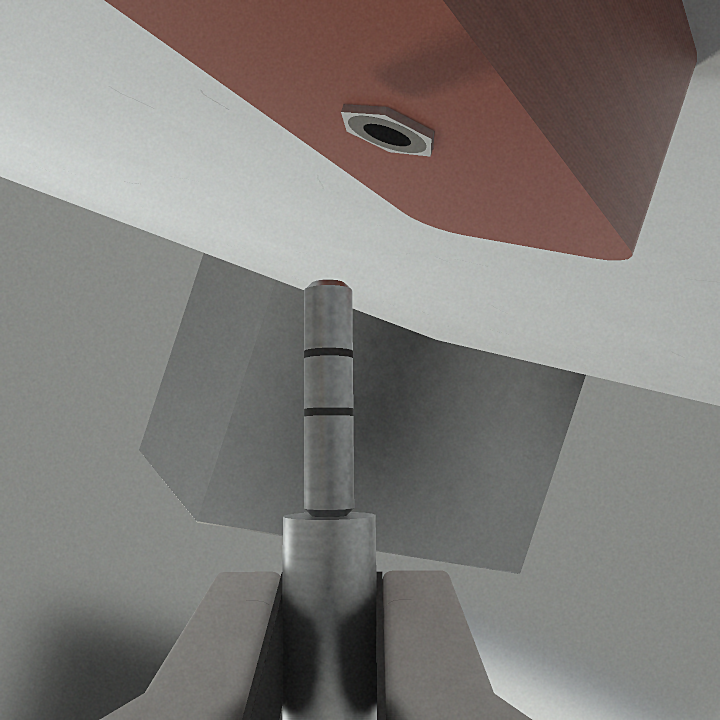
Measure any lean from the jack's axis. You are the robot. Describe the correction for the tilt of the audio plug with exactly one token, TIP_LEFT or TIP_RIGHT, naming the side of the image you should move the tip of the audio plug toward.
TIP_RIGHT
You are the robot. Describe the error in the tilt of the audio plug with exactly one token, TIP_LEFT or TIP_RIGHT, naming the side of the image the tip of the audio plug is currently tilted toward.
TIP_LEFT
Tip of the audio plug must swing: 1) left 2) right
2
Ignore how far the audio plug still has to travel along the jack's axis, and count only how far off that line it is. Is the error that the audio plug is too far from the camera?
No
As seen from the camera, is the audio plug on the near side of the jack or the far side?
near
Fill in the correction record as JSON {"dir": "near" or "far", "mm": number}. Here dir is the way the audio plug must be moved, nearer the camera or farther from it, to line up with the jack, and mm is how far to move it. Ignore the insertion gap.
{"dir": "far", "mm": 1}
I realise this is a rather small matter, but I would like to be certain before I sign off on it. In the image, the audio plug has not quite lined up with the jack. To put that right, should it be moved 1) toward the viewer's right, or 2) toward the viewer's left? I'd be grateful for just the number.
1
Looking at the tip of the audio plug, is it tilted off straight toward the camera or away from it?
Away
